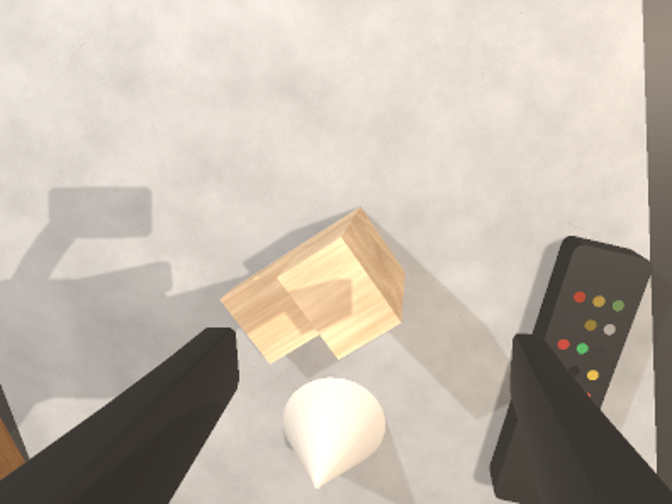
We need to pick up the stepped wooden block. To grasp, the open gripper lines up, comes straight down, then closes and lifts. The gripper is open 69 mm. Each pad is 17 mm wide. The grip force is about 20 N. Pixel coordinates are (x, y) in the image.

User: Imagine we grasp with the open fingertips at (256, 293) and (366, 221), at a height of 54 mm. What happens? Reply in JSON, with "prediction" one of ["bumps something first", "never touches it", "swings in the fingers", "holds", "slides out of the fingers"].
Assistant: {"prediction": "holds"}
